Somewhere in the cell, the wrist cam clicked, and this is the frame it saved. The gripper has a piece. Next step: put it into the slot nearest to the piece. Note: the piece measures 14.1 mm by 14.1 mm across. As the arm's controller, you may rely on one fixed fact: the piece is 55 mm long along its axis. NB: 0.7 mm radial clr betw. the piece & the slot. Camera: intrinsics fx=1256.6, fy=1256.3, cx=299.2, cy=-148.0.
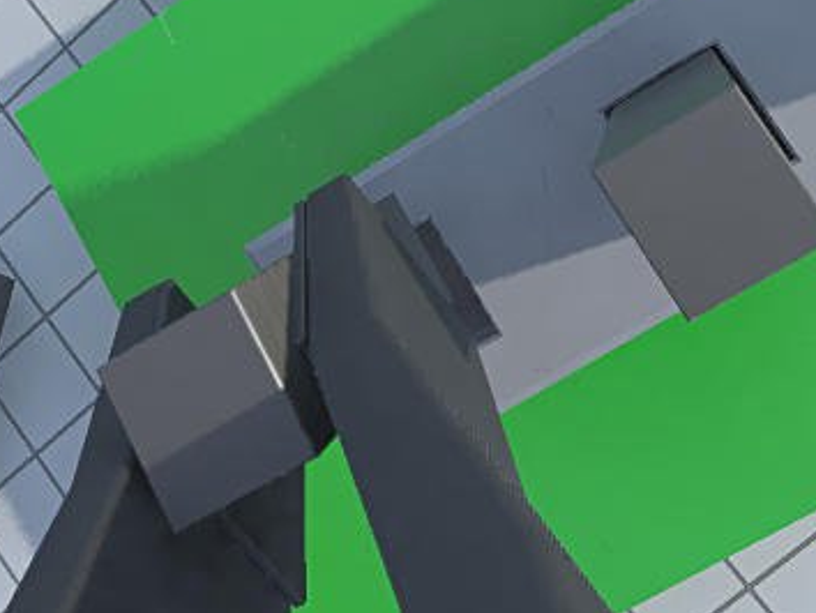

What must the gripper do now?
Move the piece 3.6 mm right and 4.8 mm down in the image. Then slide it straight in.
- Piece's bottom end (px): (375, 272)
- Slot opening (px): (409, 307)
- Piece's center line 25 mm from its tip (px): (314, 321)
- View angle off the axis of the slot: 18°
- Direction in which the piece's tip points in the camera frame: [0.31, 0.11, 0.95]
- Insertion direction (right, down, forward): [0.28, 0.09, 0.96]
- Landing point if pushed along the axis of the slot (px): (381, 265)
